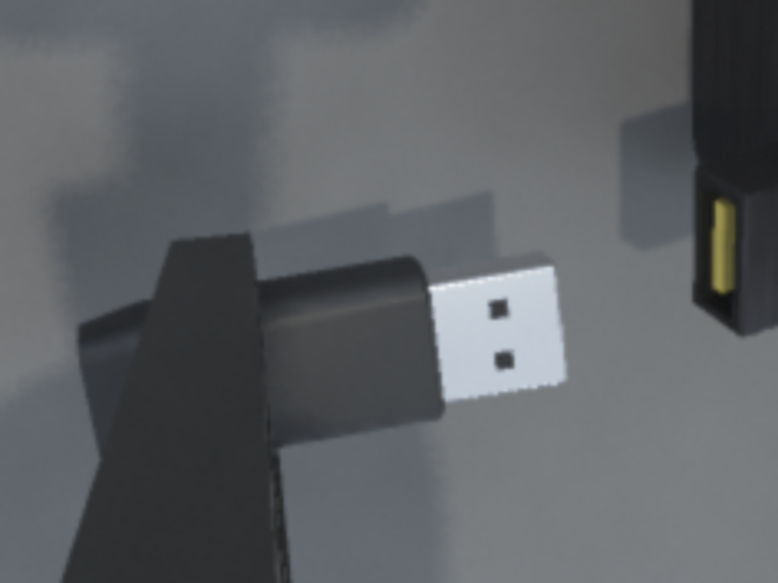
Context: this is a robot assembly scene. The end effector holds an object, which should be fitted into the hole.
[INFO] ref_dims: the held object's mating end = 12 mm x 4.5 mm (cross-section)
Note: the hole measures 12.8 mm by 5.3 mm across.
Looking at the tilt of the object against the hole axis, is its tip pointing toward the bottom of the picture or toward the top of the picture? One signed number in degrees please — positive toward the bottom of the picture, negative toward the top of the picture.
+8
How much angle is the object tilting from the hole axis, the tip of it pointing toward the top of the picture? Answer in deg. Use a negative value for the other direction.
-8
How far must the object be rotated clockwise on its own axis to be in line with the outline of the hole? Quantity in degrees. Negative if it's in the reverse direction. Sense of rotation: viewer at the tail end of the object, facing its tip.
+9
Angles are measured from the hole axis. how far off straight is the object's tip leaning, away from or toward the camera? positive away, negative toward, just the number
-14°
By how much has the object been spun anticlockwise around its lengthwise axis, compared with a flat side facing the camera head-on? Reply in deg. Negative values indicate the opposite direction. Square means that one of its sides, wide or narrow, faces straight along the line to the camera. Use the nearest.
-24
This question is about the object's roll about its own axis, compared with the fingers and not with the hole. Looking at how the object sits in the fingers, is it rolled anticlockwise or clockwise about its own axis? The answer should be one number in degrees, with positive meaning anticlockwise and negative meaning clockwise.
+10
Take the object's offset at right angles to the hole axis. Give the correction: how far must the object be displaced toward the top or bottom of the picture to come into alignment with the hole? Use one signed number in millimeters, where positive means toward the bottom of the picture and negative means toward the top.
-0.9 mm
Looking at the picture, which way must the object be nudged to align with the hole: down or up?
Up
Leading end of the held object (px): (555, 315)
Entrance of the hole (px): (717, 253)
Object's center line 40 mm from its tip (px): (140, 386)
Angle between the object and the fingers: 85°
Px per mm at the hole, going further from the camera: 5.6
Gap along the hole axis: 17.5 mm
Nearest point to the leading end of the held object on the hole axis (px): (558, 305)
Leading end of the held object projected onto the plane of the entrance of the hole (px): (713, 264)
